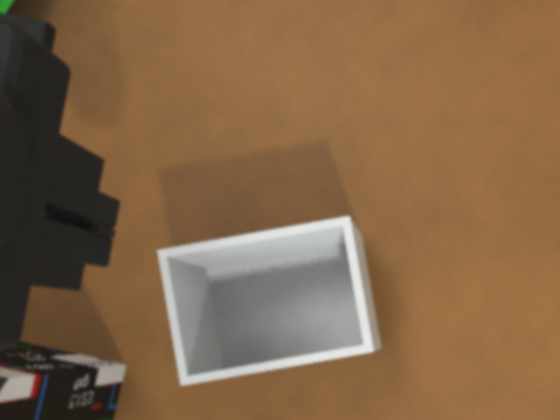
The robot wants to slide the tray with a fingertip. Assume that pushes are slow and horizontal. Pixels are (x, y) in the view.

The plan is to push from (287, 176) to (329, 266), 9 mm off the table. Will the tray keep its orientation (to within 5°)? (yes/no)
no
